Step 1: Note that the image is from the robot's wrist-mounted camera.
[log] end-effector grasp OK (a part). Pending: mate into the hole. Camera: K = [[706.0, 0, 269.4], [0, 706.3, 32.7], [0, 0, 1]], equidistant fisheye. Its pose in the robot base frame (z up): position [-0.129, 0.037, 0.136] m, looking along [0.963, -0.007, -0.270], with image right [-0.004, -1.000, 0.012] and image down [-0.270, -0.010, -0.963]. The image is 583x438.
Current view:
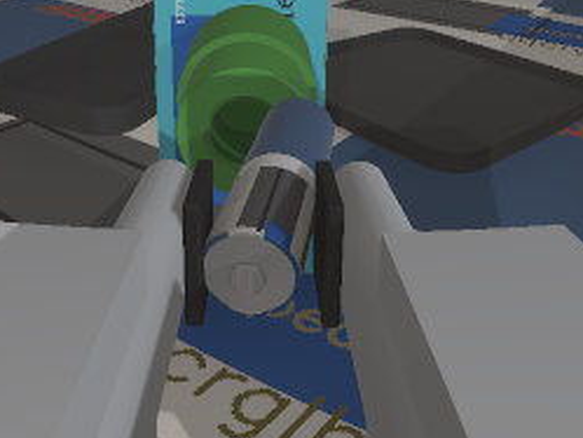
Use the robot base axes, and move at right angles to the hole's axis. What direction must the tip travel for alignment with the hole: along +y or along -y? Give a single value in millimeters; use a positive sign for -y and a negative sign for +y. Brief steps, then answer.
Move right ≈ -11.1 mm, along [0.00, -1.00, 0.02]
Move farther from the camera ≈ 3.4 mm, along [0.00, -0.02, -1.00]
y: -11.1 × -1.0 + 3.4 × -0.02 = 11.0 mm
So: -11.0
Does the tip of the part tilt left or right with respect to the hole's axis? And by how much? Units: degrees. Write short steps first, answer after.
Tip at (299, 130)
50 mm back along its center line: (248, 275)
If it were straight, that would be at (314, 276)
The difference has a component of 66.1 px left
At about 7.4 px/mm, that's 66.1 / 7.4 = 8.9 mm
Its rear end leans asin(8.9 / 50) = 10° that way, so its tip points right
So: Right, 10°
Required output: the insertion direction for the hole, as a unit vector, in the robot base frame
[1.00, 0.00, 0.00]
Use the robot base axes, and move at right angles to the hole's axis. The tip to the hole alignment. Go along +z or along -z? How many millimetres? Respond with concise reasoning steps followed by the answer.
Move right ≈ -11.1 mm, along [0.00, -1.00, 0.02]
Move farther from the camera ≈ 3.4 mm, along [0.00, -0.02, -1.00]
z: -11.1 × 0.02 + 3.4 × -1.0 = -3.6 mm
So: -z, 3.6 mm
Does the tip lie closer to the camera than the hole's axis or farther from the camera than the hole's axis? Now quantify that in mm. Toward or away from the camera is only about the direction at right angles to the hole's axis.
Closer, 3.4 mm
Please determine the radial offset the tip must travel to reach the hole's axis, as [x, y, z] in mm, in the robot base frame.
[0.0, 11.0, -3.7]
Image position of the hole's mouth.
(244, 134)
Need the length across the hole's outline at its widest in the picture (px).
72 px
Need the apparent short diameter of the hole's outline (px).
65 px
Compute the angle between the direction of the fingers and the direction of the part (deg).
15°
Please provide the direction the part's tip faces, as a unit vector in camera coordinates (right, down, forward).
[0.17, -0.27, 0.95]
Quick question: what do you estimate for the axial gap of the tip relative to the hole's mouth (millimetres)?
5.9 mm
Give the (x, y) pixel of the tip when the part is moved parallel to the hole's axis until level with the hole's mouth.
(297, 118)
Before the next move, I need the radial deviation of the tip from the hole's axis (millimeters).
11.6 mm
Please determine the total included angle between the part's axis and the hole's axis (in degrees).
10°
